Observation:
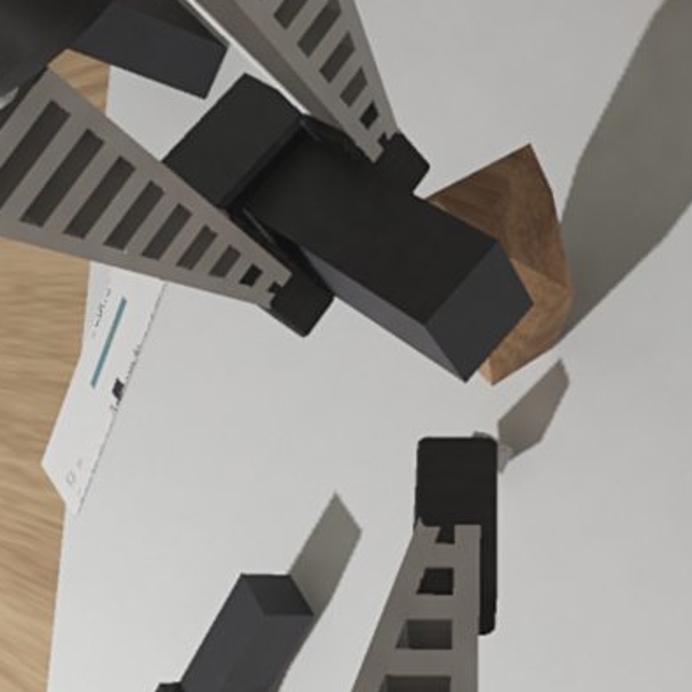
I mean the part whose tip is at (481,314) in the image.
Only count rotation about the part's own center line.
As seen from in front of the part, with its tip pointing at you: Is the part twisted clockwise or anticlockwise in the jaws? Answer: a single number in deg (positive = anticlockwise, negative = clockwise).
-7
